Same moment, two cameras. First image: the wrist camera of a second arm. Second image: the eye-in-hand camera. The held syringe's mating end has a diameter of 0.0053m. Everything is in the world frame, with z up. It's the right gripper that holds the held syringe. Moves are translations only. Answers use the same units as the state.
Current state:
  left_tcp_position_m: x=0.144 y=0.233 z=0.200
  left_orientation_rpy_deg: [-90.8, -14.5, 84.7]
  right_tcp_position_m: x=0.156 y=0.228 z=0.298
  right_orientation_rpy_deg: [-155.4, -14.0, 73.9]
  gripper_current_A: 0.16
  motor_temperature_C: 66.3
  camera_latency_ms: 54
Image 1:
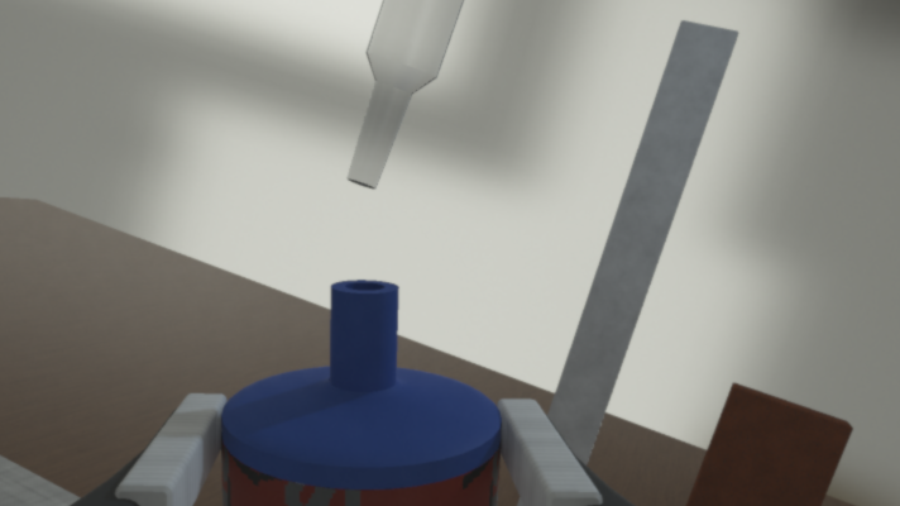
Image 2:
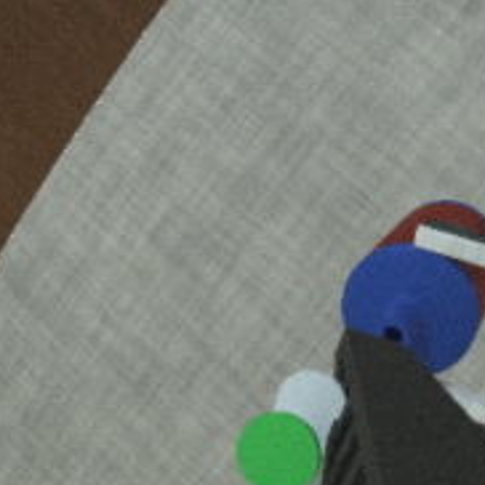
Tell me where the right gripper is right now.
x=0.156 y=0.228 z=0.298
